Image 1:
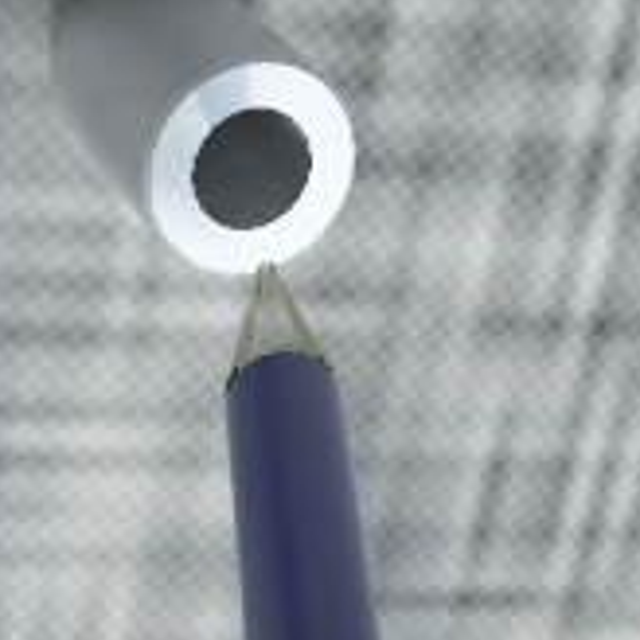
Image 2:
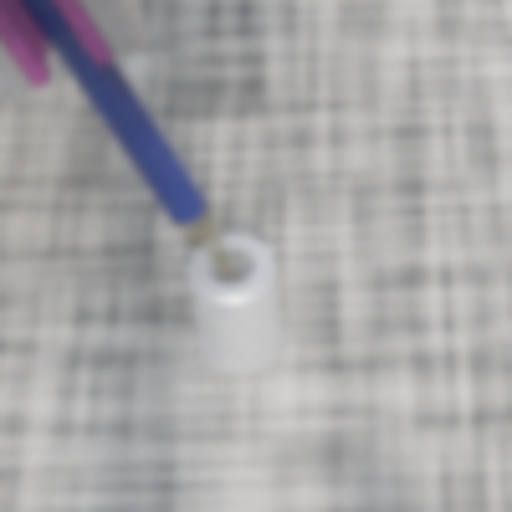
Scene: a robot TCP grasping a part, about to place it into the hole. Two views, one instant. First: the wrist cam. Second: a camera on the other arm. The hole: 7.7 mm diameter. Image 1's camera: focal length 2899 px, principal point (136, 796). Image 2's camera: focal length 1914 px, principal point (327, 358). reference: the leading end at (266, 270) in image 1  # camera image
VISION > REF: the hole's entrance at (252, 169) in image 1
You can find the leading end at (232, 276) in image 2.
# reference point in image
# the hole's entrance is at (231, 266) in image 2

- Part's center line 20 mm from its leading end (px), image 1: (285, 421)
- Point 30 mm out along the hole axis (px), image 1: (451, 370)
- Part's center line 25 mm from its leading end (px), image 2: (167, 179)
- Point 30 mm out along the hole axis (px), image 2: (214, 131)
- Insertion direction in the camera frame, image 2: [0.04, 0.61, 0.79]
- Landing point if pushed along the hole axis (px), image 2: (234, 290)
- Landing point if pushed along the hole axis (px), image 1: (246, 249)
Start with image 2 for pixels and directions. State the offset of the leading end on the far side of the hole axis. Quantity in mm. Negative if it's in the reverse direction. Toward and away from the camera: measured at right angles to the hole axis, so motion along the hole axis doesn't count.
-5
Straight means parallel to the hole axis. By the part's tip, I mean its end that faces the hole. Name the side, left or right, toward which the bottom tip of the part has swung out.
right
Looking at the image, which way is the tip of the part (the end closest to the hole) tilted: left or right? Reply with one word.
right
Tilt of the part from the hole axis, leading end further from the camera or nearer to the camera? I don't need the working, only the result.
Further
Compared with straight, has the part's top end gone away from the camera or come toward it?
Toward
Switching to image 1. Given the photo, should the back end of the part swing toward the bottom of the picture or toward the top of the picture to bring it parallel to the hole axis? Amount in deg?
0.9° up
